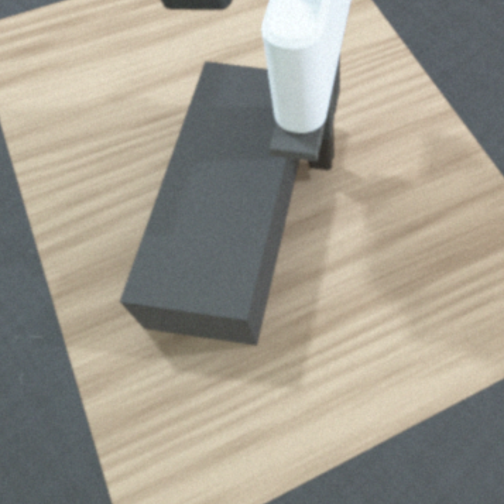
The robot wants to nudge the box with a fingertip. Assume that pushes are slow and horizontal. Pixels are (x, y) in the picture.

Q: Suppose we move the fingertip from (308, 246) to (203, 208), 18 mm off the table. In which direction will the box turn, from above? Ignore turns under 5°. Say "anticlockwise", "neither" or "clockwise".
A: clockwise
